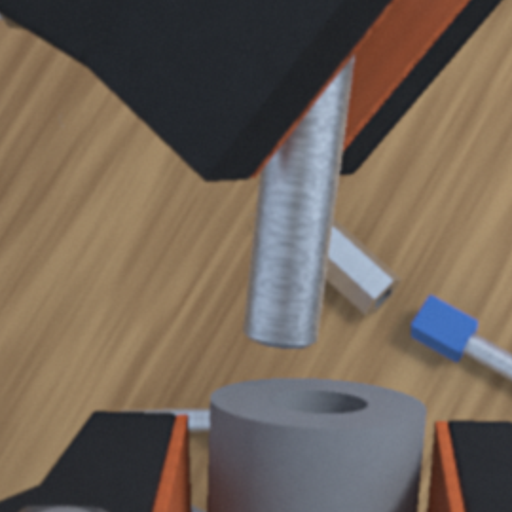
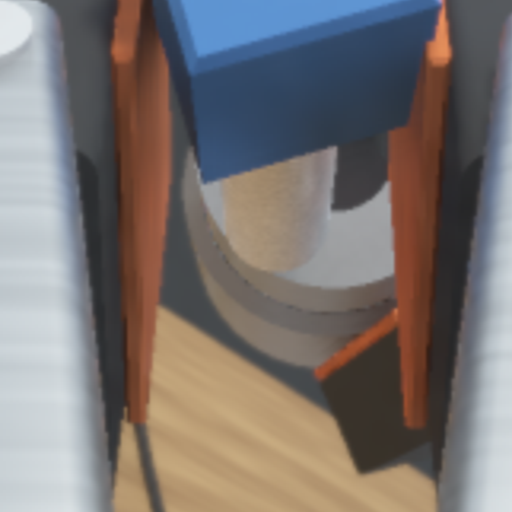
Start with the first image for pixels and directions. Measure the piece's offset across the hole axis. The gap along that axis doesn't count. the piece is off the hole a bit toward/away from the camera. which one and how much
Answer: away, 5.7 mm

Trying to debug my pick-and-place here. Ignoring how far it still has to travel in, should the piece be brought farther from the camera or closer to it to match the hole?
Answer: Closer

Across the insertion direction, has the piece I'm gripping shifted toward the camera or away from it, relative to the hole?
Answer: It has shifted away from the camera.

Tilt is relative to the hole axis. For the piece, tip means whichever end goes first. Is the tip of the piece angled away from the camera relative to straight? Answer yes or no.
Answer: yes

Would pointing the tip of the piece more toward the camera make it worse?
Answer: No

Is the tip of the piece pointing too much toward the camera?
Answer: No

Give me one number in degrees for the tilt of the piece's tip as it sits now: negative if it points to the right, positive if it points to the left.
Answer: +4°

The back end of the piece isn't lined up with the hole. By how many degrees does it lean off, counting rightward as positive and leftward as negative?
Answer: +4°

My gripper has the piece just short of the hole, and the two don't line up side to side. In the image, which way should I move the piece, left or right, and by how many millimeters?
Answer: Right, 3.7 mm

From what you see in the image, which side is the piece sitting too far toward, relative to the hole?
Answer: The left

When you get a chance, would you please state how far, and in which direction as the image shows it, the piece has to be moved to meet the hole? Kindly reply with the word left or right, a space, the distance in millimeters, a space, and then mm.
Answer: right 3.7 mm
